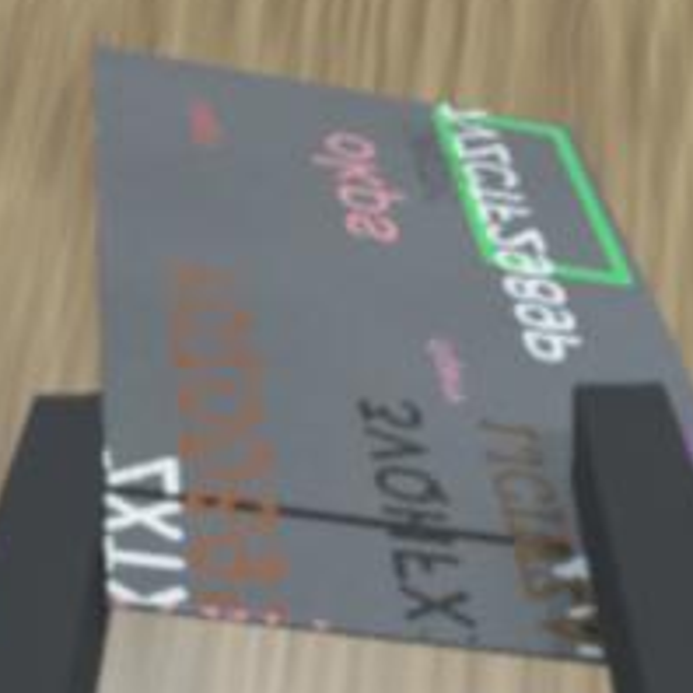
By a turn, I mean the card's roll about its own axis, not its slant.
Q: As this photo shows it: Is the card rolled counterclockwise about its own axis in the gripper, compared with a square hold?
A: no

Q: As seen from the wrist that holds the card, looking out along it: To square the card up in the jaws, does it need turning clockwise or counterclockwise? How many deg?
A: 15.3° counterclockwise

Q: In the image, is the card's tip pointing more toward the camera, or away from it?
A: away
